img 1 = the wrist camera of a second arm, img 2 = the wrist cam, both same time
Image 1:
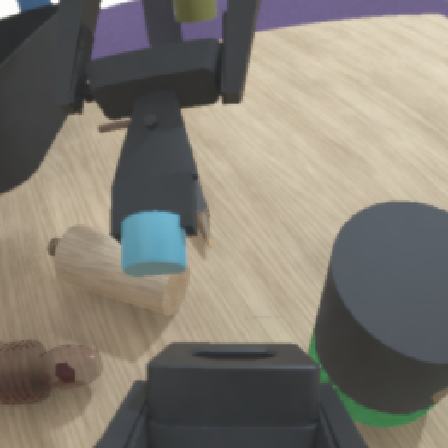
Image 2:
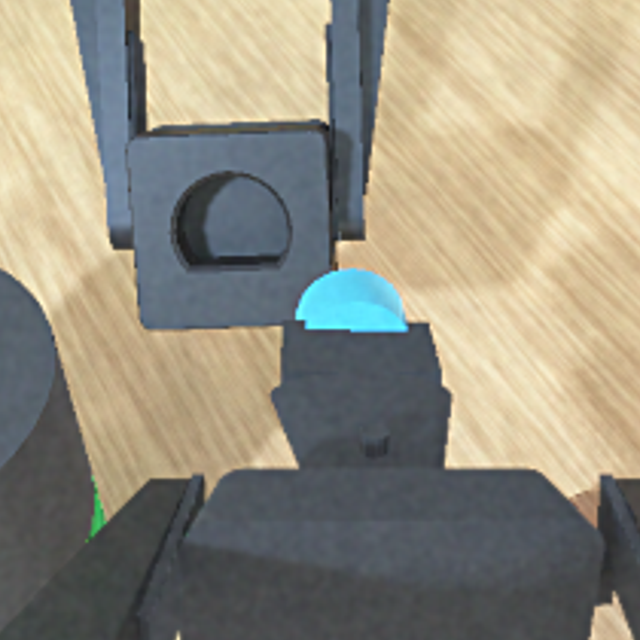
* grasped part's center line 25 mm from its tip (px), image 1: [154, 181]
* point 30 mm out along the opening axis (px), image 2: [205, 267]
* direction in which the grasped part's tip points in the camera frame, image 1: [0.06, 0.98, -0.20]
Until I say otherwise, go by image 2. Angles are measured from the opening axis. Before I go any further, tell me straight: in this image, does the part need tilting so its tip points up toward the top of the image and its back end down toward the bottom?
No
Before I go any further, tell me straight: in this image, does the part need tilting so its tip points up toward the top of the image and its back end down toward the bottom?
No
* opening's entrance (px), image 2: [231, 232]
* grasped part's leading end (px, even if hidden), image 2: [350, 315]
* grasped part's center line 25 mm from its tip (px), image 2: [362, 397]
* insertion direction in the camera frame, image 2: [-0.01, -0.19, 0.98]
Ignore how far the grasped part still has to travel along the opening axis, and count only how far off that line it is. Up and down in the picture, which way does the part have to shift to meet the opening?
Up
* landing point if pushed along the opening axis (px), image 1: [154, 344]
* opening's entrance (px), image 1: [233, 352]
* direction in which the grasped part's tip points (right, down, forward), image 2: [-0.09, -0.40, 0.91]
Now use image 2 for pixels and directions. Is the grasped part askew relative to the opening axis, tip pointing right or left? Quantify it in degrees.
4.8° left
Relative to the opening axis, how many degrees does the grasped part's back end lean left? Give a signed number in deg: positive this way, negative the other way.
-4.8
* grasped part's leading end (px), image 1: [154, 270]
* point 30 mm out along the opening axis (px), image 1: [235, 217]
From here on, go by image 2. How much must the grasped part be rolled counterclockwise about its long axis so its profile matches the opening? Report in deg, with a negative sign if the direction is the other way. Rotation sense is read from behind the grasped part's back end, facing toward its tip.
+4.9
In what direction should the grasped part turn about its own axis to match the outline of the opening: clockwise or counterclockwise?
counterclockwise
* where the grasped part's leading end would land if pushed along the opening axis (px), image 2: [352, 289]
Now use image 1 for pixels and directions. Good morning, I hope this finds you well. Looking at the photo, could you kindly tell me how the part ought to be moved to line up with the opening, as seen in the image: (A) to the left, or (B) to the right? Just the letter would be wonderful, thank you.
B
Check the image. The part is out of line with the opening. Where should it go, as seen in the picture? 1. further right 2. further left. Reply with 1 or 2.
1
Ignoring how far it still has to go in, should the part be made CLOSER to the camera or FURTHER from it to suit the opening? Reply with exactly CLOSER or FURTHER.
CLOSER
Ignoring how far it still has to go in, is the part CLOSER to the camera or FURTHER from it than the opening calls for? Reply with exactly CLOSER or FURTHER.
FURTHER
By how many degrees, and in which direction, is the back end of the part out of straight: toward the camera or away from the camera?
13.2°, away from the camera
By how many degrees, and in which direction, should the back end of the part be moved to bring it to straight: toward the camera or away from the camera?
13.2°, toward the camera
